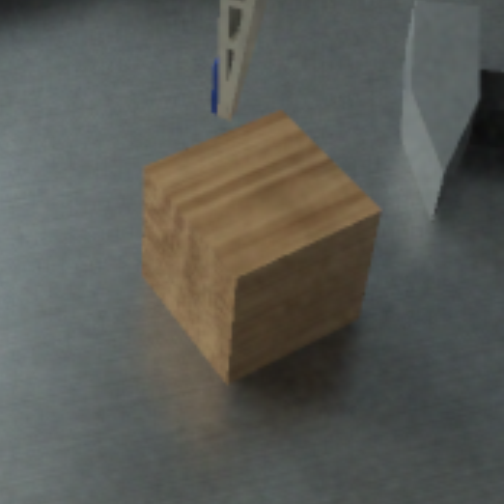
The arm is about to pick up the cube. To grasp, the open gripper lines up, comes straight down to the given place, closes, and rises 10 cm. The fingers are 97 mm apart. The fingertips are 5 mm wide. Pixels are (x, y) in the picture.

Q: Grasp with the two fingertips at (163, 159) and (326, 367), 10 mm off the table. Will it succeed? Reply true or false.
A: true
